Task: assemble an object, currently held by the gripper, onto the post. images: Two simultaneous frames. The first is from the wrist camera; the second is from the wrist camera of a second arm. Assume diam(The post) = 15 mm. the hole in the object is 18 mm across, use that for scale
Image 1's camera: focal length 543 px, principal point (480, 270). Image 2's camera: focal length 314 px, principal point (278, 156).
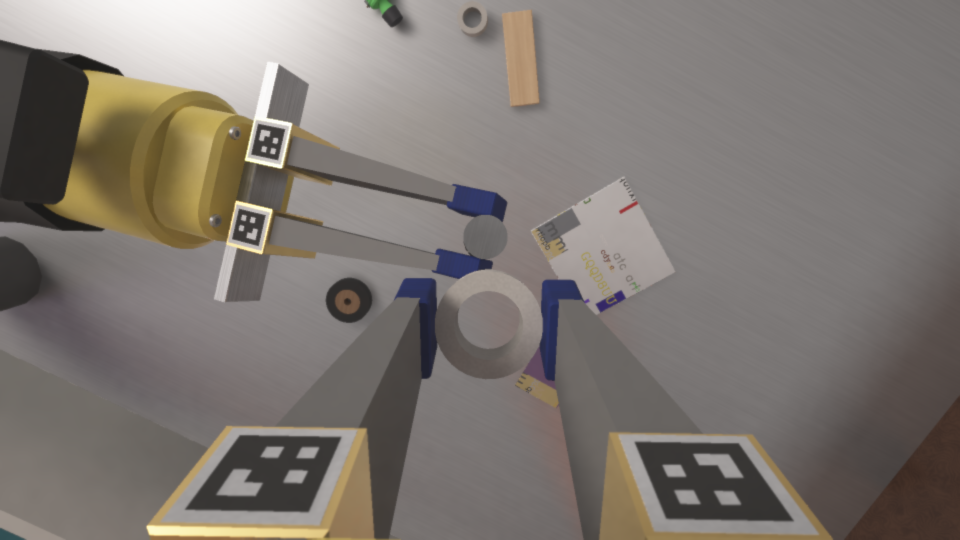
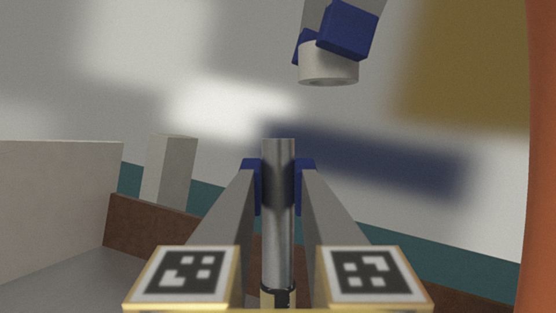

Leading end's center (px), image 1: (488, 318)
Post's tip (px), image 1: (485, 237)
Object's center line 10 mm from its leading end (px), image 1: (488, 322)
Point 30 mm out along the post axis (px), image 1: (488, 234)
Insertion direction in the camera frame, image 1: [-0.01, -0.03, 1.00]
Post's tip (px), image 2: (277, 138)
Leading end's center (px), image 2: (327, 82)
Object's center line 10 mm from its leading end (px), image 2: (328, 61)
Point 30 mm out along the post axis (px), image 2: (277, 71)
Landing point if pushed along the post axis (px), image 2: (327, 138)
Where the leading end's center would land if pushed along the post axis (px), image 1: (486, 308)
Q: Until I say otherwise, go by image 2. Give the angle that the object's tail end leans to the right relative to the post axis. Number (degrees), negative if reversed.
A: 1
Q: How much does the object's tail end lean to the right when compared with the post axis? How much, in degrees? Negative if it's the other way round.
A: 1
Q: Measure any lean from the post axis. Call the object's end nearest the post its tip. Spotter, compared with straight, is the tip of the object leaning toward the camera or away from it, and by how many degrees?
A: Away from the camera, 2°
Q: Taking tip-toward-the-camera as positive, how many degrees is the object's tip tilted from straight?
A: -2 degrees
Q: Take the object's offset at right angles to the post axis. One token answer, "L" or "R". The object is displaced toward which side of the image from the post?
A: R
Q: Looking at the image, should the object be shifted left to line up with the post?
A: Yes
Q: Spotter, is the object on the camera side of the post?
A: No
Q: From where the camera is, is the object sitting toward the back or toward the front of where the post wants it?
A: back
